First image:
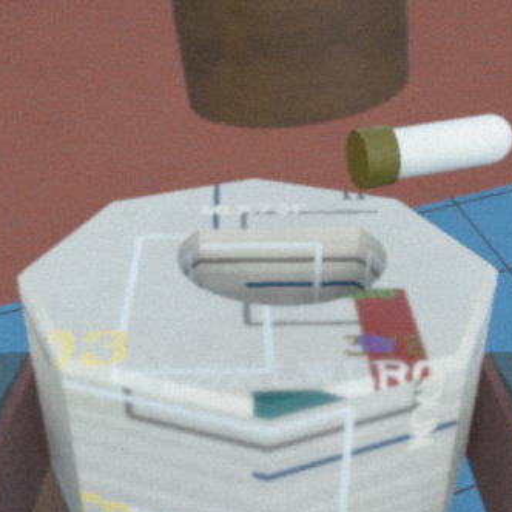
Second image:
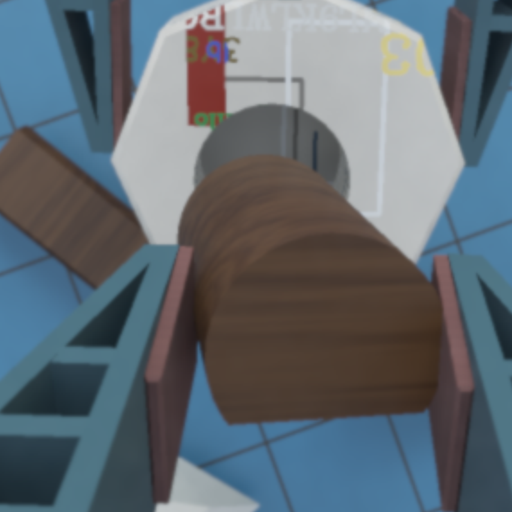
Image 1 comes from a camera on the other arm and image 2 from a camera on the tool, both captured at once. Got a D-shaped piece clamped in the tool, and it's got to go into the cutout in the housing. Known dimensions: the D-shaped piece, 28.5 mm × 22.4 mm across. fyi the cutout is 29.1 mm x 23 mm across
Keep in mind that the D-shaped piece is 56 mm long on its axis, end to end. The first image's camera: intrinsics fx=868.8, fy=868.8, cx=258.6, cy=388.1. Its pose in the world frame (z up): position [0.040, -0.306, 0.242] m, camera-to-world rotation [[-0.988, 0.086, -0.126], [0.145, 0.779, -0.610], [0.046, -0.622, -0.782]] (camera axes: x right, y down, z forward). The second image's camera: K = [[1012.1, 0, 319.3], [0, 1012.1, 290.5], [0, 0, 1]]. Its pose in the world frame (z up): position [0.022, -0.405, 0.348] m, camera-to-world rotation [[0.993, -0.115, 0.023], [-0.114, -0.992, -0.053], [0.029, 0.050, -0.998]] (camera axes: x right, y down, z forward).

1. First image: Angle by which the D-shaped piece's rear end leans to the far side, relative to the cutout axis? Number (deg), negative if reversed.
-3
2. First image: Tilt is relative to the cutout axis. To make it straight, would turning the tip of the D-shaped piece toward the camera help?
Yes
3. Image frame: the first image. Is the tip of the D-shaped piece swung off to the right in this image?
Yes.
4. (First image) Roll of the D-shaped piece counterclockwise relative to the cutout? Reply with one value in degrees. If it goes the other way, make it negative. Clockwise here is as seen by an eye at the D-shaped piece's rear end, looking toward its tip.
0
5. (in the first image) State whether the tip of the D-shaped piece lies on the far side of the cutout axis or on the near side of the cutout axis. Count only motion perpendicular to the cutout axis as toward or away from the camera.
Far side
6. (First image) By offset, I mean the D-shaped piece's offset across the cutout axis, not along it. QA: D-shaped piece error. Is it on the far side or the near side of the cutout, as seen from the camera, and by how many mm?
Far side, 4.7 mm
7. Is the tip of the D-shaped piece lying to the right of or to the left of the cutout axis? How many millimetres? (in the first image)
Right, 1.5 mm
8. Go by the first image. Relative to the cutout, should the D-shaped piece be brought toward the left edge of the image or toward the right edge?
It should be brought toward the left edge.
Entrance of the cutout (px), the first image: (282, 254)
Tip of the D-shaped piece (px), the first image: (297, 84)
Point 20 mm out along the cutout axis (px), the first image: (284, 110)
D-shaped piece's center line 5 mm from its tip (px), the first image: (293, 45)
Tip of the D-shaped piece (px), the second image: (263, 239)
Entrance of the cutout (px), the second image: (272, 182)
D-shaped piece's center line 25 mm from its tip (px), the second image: (286, 280)
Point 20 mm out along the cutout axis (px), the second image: (274, 209)
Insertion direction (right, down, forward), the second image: [-0.06, -0.33, 0.94]
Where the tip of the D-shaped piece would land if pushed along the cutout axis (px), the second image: (262, 206)
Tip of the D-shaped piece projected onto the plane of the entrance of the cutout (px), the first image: (293, 239)
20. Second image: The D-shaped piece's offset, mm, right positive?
-1.9 mm
